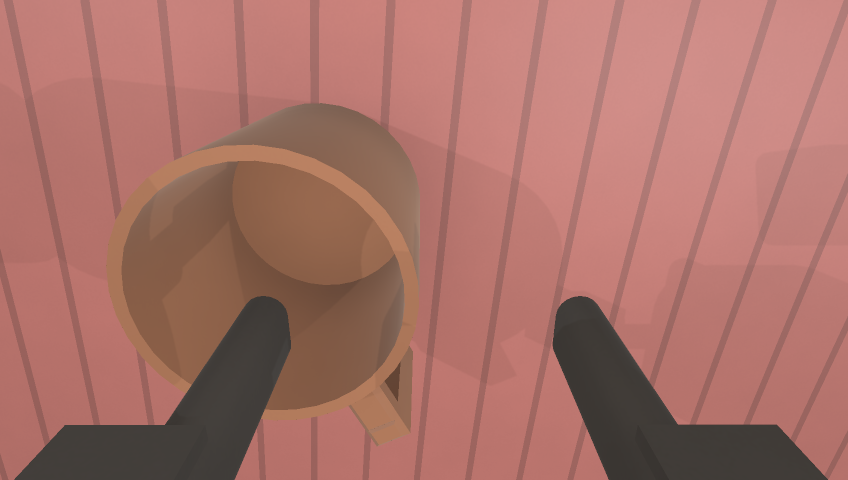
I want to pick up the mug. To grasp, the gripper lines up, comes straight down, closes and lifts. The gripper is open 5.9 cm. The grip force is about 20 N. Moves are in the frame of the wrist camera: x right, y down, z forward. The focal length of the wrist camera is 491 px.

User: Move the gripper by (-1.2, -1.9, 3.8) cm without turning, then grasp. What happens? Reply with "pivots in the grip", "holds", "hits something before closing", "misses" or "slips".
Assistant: holds

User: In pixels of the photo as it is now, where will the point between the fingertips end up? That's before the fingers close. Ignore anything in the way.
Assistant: (381, 239)

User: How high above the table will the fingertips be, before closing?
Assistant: 4.6 cm
